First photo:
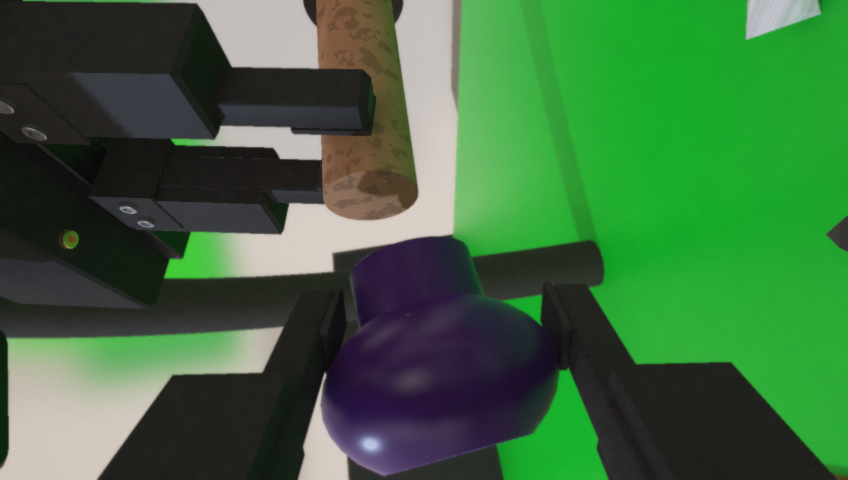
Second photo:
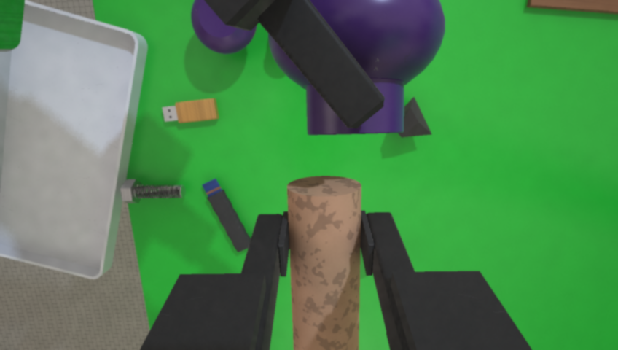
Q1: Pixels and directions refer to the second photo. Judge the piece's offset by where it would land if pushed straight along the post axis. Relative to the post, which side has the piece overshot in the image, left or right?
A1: Right

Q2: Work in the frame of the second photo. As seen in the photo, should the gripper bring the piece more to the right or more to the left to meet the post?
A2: It should bring it more to the left.

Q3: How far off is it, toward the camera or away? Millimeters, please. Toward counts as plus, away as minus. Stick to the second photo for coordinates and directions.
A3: -7.1 mm

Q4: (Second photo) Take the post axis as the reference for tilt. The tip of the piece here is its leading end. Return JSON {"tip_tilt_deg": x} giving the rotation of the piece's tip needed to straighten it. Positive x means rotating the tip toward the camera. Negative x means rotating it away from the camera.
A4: {"tip_tilt_deg": -7}
